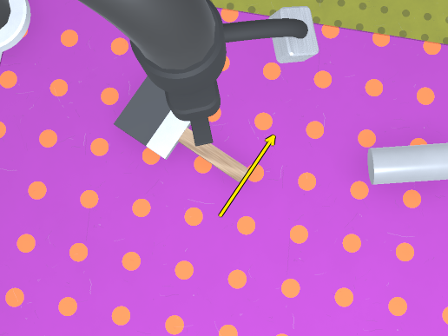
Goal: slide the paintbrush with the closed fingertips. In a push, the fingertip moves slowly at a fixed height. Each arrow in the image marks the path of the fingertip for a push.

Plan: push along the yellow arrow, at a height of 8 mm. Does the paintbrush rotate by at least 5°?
Yes
